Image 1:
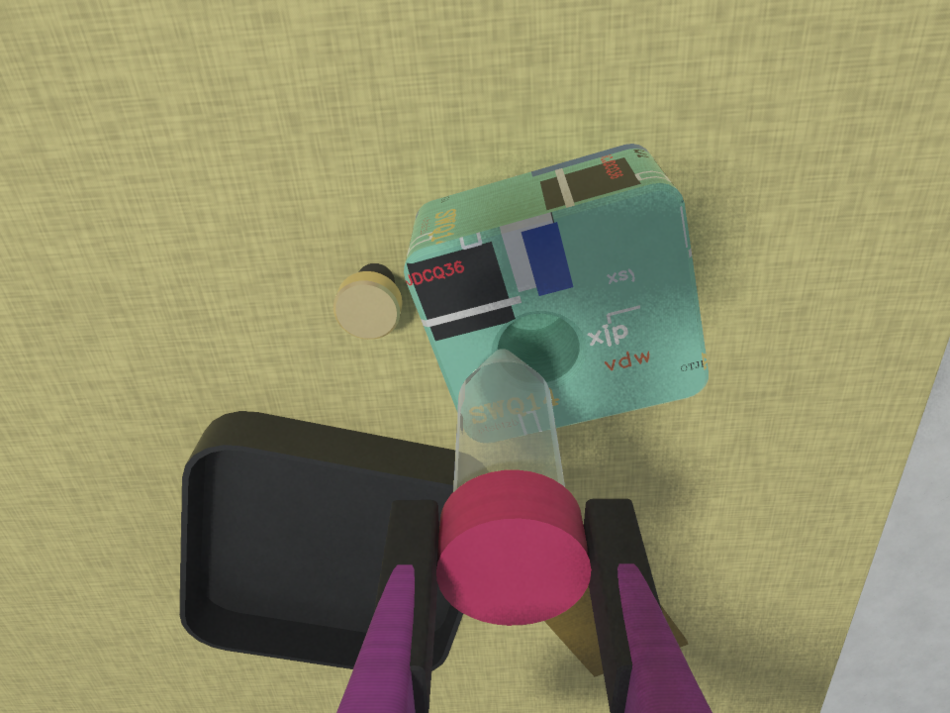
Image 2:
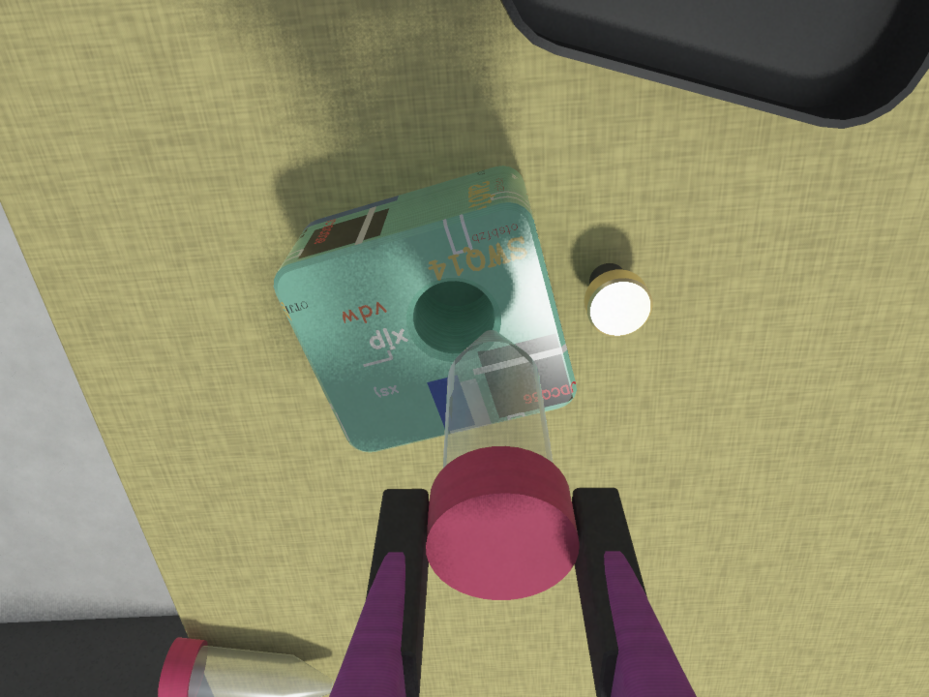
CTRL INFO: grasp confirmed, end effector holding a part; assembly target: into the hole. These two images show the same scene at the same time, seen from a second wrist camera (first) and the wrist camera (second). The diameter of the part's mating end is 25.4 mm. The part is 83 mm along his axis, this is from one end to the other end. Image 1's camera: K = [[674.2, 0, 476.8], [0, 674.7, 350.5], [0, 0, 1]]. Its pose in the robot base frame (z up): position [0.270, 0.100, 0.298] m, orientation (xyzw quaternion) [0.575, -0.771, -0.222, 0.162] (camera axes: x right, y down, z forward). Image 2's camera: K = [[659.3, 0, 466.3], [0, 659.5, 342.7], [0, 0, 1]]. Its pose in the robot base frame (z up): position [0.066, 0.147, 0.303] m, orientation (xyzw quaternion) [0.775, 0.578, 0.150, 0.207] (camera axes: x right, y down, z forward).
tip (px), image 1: x=502, y=357
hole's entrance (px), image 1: x=538, y=352
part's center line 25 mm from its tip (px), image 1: x=504, y=405
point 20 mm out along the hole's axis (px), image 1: x=543, y=389
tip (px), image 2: x=491, y=339
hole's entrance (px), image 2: x=453, y=321
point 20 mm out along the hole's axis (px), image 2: x=452, y=353
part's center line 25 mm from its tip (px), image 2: x=493, y=385
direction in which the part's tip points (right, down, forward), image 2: [0.01, -0.51, 0.86]
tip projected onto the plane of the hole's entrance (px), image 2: x=490, y=328
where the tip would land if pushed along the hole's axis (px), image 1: x=501, y=346
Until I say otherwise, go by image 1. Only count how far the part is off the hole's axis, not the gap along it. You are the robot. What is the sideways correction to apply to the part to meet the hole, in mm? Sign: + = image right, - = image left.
+11 mm
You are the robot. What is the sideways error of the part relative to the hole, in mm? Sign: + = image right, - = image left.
-11 mm
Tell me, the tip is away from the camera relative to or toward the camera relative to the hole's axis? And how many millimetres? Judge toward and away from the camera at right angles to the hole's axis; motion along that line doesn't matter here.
4 mm toward
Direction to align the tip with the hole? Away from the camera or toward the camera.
away
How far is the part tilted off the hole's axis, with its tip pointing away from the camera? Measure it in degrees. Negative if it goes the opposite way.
1.2
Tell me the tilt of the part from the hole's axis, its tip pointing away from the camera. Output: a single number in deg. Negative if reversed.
1.2
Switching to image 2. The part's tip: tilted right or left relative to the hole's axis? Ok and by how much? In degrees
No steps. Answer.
0.0°
